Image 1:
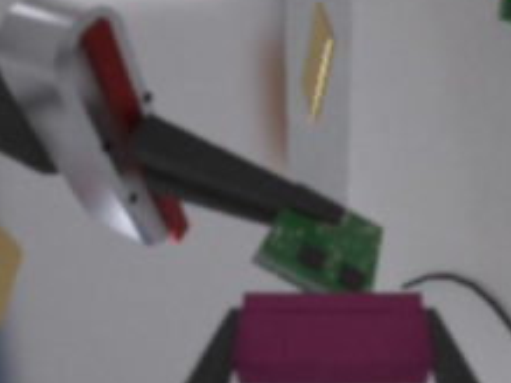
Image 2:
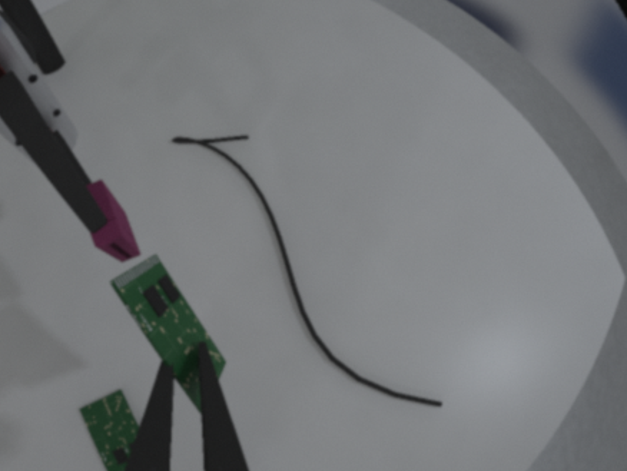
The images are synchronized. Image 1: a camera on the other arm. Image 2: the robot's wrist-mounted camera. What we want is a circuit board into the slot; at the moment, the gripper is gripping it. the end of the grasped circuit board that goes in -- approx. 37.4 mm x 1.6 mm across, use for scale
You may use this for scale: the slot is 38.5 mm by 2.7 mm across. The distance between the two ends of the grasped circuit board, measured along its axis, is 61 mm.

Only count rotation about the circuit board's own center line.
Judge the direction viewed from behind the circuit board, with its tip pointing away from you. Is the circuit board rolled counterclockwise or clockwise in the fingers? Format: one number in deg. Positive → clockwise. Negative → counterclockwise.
-23

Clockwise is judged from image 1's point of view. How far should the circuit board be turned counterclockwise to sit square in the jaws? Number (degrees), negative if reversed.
23

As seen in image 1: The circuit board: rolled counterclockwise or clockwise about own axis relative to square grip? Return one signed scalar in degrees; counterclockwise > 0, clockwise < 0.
-23
